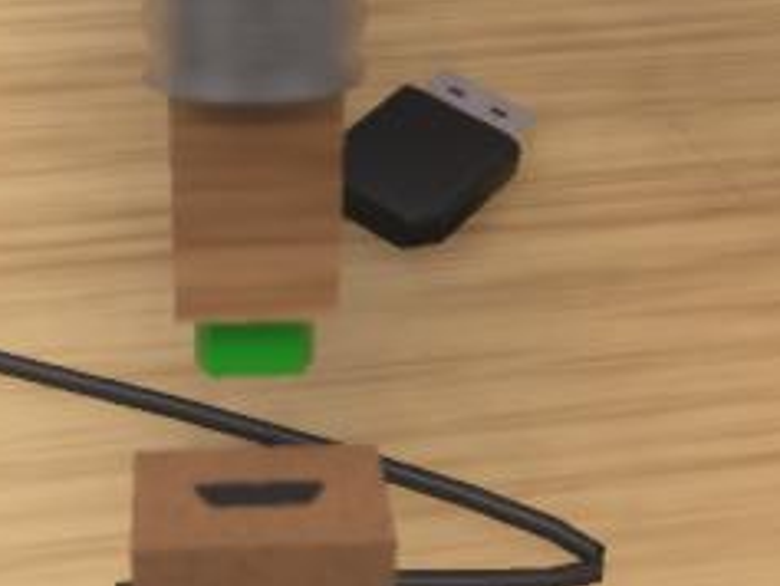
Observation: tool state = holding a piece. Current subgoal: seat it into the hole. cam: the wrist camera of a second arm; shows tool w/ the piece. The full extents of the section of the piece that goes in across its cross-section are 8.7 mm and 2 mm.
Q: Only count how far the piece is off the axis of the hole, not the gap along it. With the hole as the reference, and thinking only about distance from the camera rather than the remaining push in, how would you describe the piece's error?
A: Further from the camera than the target
